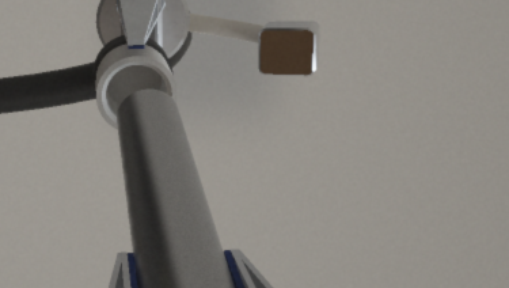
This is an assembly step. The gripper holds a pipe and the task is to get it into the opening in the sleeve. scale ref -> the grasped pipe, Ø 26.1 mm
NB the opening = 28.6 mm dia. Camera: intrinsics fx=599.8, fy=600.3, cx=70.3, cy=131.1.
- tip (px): (147, 117)
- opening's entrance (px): (136, 96)
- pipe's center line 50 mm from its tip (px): (162, 187)
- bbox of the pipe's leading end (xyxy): [116, 89, 178, 143]
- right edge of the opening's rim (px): (167, 88)
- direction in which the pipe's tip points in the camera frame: [0.01, -0.50, 0.86]
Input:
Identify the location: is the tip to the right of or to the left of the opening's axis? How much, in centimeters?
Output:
right, 0.2 cm
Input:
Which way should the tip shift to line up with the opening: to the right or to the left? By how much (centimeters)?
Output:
left, 0.2 cm
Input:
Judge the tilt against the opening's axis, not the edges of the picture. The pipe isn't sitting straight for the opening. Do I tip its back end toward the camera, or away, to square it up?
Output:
Toward
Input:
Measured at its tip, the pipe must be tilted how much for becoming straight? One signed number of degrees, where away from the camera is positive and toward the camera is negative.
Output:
+10°
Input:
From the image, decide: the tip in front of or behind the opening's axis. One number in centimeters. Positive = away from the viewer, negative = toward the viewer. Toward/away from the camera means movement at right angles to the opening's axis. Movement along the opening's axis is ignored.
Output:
0.1
